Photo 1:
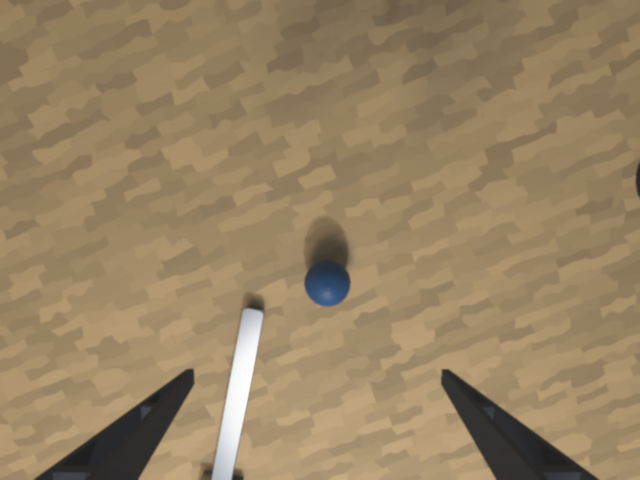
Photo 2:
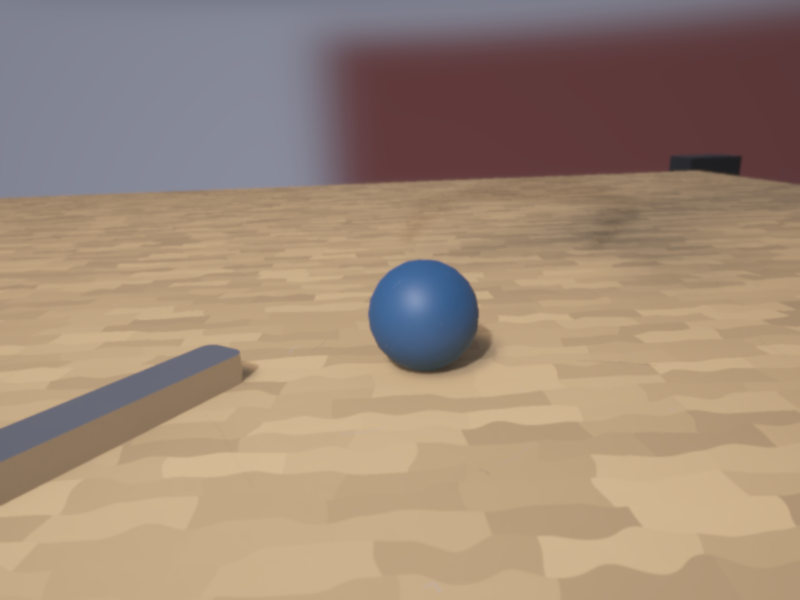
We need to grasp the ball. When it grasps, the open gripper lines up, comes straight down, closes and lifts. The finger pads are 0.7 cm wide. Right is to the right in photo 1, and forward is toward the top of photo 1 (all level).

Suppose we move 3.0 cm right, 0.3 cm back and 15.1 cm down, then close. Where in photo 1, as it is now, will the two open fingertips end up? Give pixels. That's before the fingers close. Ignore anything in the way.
[294, 285] and [407, 285]

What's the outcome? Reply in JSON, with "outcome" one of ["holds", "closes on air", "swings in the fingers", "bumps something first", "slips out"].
{"outcome": "holds"}
